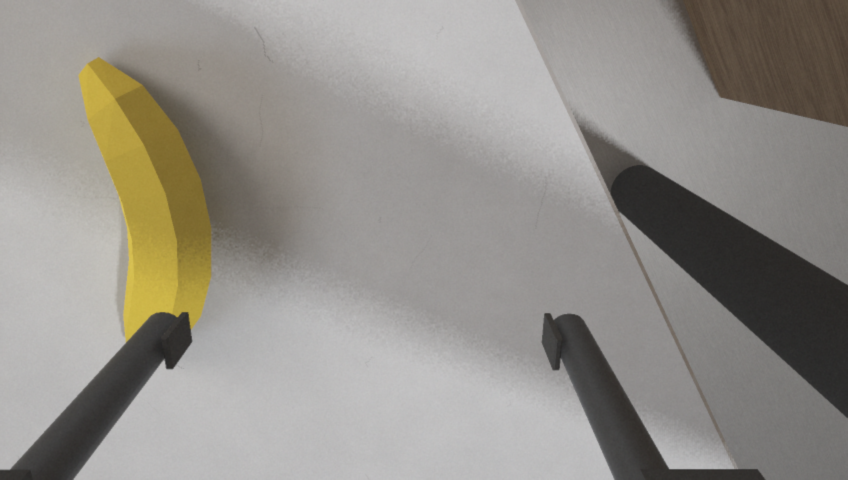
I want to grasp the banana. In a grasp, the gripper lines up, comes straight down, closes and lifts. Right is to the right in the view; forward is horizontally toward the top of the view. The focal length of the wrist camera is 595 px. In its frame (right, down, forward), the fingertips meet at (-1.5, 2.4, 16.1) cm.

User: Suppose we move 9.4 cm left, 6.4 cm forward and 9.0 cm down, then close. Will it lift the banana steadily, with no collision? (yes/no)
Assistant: no

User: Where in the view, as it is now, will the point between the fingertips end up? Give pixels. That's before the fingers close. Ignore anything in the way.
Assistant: (128, 63)
